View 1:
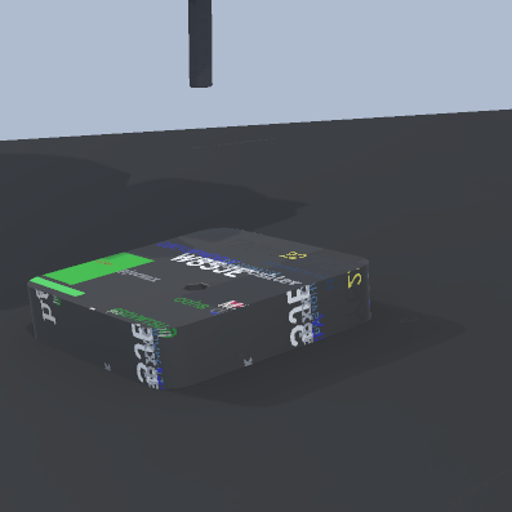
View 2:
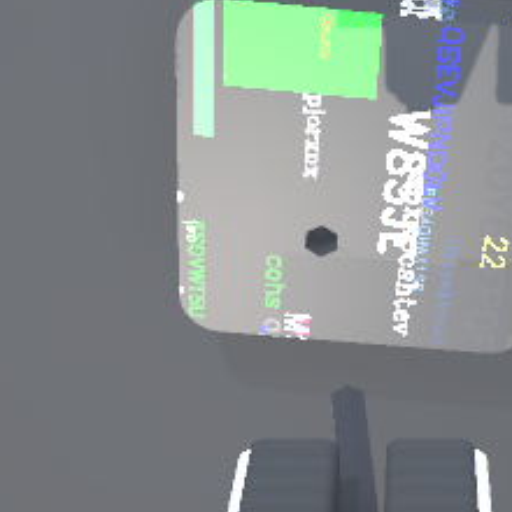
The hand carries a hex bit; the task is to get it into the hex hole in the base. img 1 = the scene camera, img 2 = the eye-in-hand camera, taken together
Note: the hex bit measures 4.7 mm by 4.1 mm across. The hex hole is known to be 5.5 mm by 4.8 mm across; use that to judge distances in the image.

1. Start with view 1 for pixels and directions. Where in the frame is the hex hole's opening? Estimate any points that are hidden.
(196, 286)

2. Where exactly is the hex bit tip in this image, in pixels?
(200, 87)

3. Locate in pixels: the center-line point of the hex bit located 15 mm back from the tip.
(200, 8)

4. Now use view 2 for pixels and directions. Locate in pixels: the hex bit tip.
(347, 398)

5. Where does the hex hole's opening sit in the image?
(321, 241)

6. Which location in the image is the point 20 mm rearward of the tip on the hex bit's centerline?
(358, 506)

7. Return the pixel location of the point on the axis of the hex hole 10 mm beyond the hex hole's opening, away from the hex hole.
(316, 274)

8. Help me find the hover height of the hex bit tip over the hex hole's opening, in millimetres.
39.9 mm

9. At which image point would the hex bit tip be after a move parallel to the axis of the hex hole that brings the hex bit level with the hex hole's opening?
(361, 243)

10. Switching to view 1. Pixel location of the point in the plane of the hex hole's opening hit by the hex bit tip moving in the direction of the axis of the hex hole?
(219, 279)

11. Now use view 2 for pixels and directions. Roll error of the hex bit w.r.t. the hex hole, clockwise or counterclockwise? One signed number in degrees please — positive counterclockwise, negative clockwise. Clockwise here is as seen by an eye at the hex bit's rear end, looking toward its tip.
6

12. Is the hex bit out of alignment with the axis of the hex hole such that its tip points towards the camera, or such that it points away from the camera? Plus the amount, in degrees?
away, 1 degree

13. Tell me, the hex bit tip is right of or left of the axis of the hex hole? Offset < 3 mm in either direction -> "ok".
right

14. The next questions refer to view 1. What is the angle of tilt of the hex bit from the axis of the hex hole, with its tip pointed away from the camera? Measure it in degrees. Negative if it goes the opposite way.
-5
